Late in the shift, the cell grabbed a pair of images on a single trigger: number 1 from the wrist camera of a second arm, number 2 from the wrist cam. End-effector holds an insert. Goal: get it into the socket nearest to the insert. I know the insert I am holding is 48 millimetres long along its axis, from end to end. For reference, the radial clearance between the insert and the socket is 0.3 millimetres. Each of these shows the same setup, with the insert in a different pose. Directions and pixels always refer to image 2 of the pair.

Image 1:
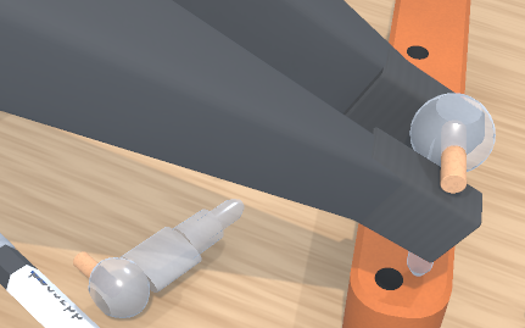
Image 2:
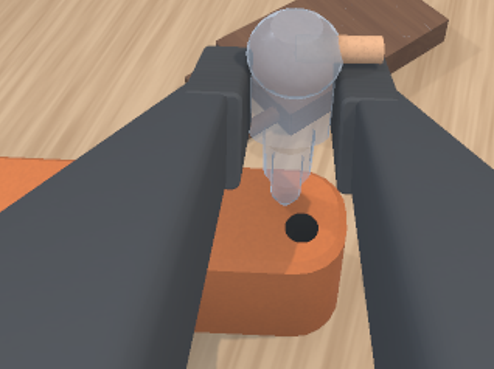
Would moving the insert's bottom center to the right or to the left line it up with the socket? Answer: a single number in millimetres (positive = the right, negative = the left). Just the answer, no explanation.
3.6
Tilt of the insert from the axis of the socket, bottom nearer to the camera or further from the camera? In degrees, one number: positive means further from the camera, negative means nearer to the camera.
0
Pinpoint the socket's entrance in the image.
(301, 227)

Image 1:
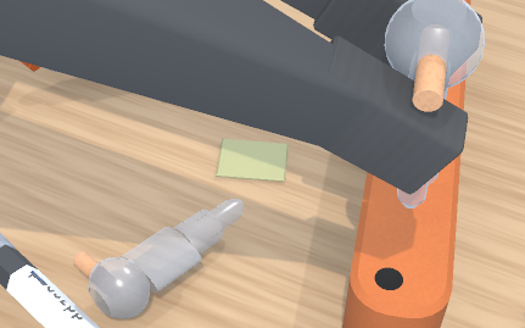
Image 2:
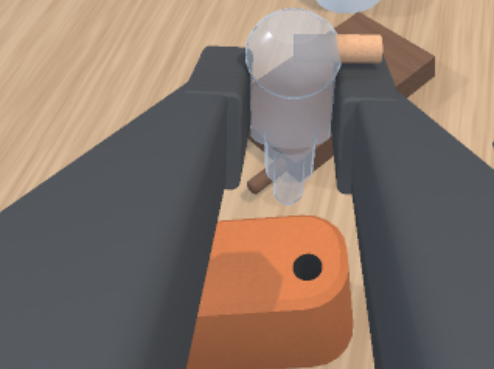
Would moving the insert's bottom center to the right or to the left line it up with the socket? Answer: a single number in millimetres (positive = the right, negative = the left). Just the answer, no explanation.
2.0
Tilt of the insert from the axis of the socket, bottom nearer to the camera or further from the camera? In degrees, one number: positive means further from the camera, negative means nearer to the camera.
4
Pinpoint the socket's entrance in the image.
(307, 267)

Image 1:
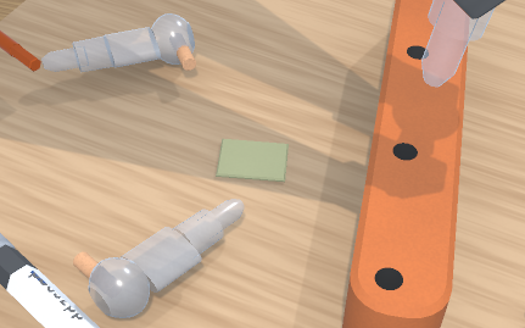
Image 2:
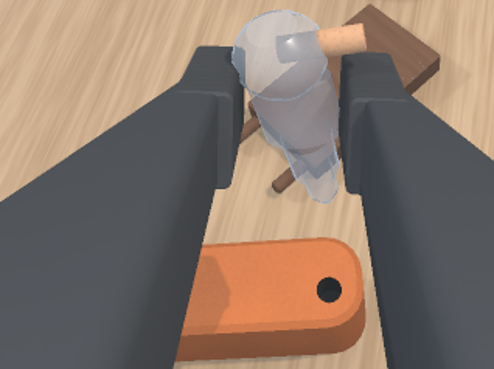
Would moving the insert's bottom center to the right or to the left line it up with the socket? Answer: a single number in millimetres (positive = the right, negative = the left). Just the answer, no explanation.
-3.0
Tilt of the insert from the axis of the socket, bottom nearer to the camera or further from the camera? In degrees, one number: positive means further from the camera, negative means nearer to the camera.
-10
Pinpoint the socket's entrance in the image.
(329, 289)

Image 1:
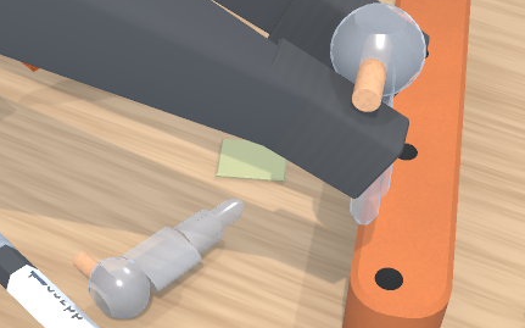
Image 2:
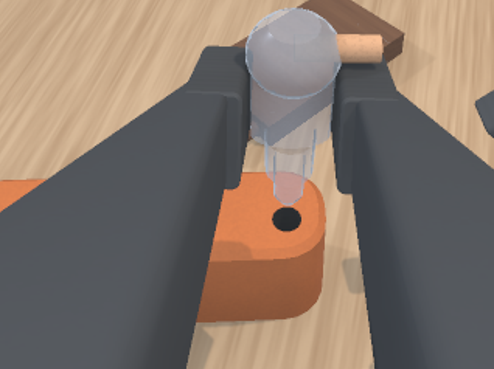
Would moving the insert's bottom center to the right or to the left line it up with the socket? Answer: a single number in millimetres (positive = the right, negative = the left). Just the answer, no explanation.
-0.2
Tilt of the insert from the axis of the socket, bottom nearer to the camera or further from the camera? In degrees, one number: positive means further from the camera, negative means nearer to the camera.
3
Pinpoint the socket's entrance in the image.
(286, 219)

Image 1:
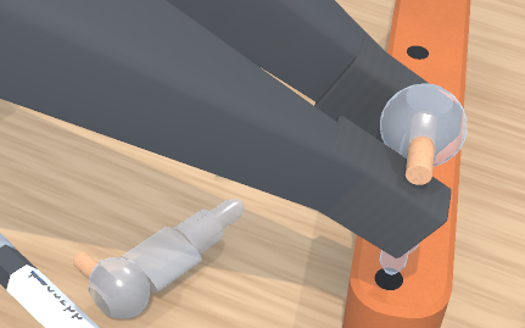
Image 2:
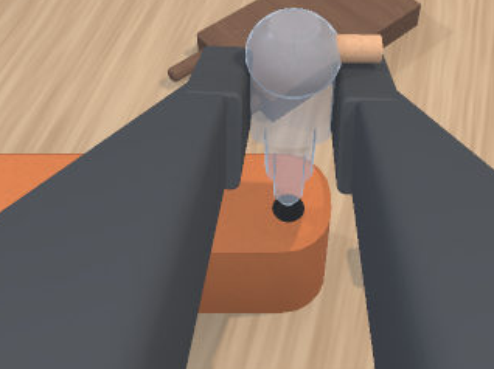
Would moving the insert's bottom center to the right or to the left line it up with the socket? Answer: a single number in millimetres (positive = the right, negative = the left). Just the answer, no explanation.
0.2
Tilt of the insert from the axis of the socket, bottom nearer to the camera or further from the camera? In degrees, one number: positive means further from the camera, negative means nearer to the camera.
0
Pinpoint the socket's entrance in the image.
(288, 208)
